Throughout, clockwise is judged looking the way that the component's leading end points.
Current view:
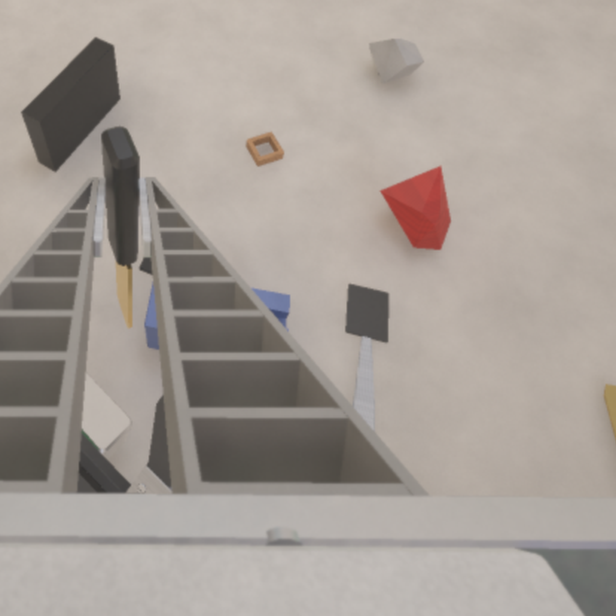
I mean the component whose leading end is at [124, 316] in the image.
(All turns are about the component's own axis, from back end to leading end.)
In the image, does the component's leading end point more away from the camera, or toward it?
away

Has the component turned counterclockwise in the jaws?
yes

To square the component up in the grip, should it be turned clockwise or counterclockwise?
clockwise
